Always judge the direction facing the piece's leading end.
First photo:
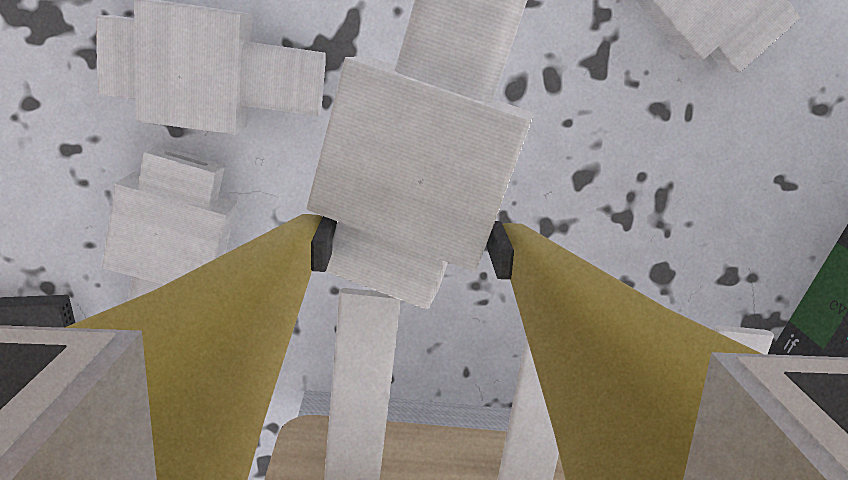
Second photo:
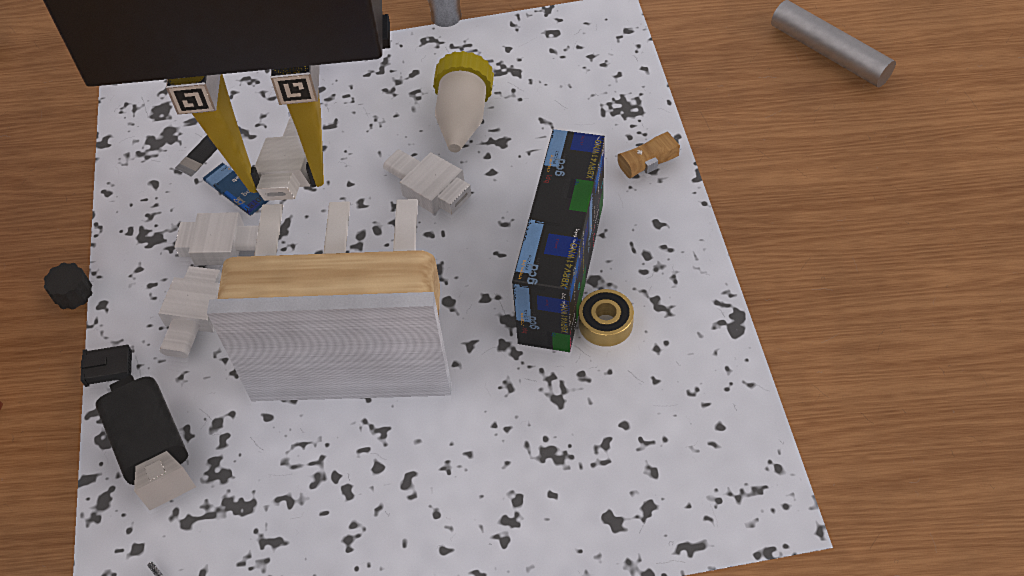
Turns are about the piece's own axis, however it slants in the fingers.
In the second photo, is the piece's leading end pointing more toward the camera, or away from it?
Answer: toward
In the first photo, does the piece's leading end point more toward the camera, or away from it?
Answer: away
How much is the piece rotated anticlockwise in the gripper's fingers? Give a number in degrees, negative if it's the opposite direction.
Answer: 13.4
